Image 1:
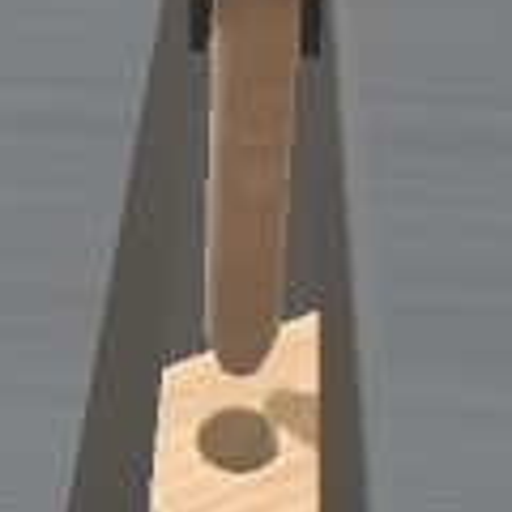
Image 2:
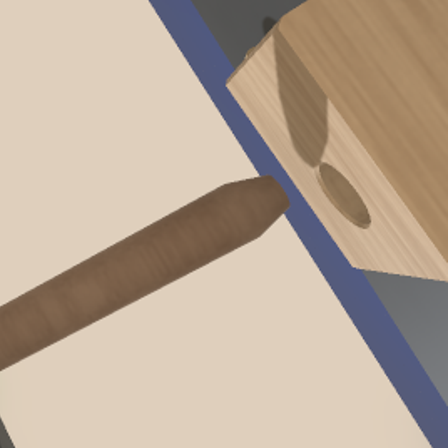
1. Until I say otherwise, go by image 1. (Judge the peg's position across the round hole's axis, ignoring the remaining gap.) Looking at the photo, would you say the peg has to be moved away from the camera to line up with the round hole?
No

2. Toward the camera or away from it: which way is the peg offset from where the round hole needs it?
Away

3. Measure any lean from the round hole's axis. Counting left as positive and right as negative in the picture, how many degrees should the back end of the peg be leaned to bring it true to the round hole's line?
2°
